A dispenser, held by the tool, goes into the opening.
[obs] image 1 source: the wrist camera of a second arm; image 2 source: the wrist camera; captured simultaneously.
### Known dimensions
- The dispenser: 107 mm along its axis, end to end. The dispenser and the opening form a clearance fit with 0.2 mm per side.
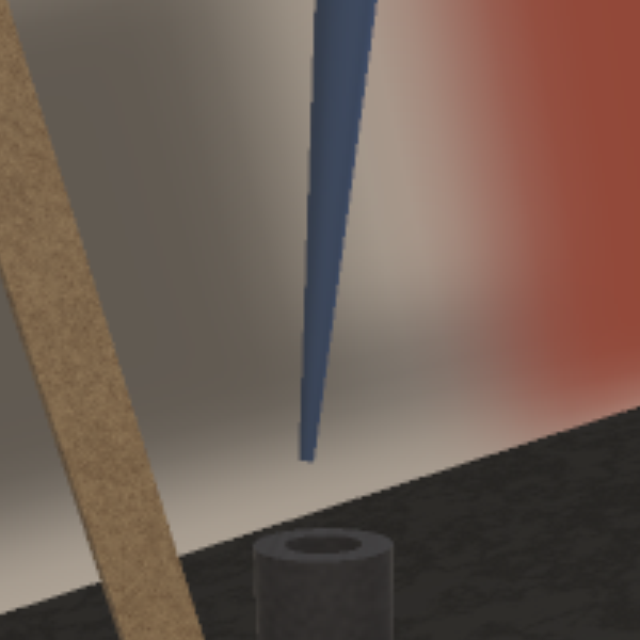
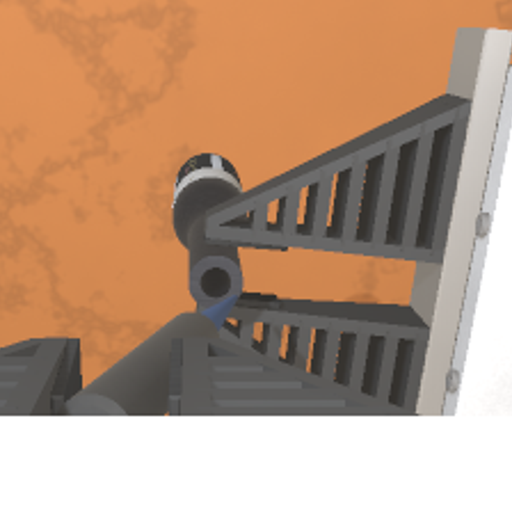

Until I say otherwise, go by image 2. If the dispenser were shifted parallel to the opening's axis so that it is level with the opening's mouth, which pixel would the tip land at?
x=233, y=288
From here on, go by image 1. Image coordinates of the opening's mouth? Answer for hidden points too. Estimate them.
x=323, y=544
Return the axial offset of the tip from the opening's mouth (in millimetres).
7.5 mm
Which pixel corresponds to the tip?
x=306, y=461
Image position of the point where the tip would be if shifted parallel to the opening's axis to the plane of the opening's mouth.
x=309, y=555
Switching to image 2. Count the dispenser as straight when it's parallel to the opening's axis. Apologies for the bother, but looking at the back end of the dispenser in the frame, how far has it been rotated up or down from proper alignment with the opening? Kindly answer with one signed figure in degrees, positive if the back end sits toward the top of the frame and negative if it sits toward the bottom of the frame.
+7°
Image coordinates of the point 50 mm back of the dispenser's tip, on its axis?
x=190, y=340
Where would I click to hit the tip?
x=234, y=297
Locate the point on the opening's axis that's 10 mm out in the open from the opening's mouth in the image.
x=216, y=294
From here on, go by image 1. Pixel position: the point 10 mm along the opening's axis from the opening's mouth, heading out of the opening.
x=320, y=421
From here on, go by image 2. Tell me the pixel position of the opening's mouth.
x=215, y=282
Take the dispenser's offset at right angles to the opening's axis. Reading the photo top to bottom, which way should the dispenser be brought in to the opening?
Toward the top
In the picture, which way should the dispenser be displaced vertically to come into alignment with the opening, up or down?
Up
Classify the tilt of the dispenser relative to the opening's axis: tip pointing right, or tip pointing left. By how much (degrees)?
right, 10 degrees
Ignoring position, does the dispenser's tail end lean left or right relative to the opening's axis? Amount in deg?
left, 10 degrees
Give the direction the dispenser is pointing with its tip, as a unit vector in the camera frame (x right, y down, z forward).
[0.18, -0.23, 0.96]
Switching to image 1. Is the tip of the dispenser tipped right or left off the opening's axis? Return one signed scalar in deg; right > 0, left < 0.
-7
